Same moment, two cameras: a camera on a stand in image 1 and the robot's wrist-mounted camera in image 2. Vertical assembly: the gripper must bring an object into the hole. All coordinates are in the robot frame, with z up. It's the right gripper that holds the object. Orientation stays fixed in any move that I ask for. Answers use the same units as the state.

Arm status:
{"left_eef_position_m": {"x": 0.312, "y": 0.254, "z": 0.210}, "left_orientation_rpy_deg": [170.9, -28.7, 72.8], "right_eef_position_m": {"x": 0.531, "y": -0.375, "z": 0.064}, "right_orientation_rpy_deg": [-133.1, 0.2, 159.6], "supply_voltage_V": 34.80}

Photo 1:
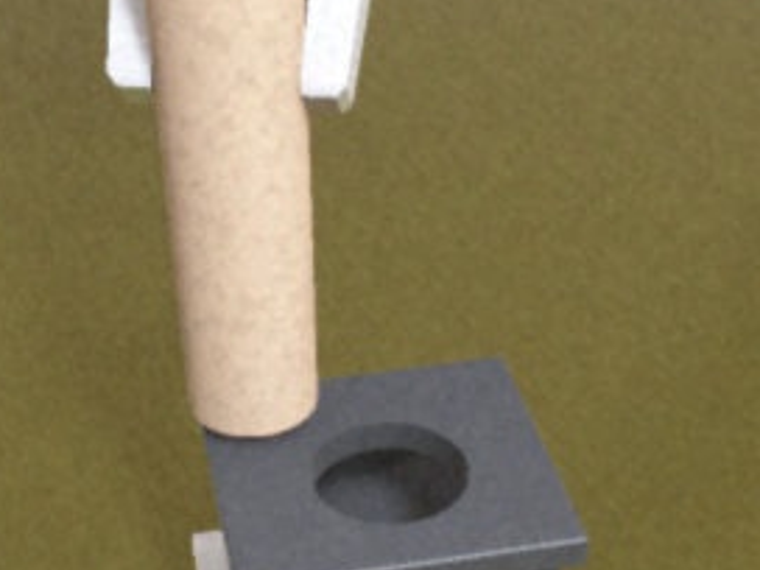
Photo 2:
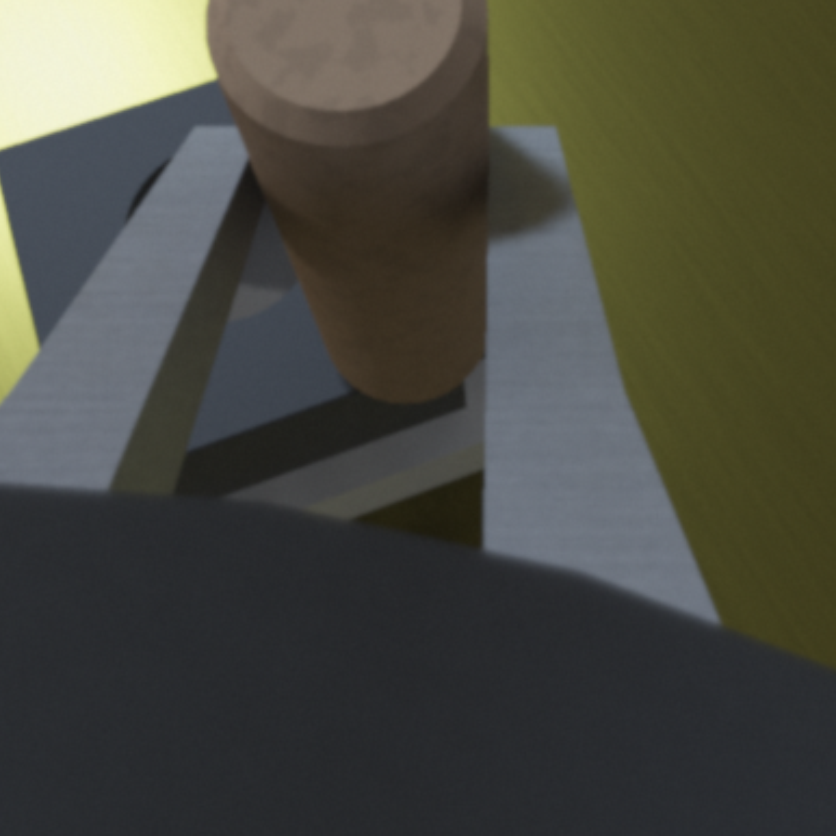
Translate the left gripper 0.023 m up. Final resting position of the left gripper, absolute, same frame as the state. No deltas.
{"x": 0.312, "y": 0.254, "z": 0.233}
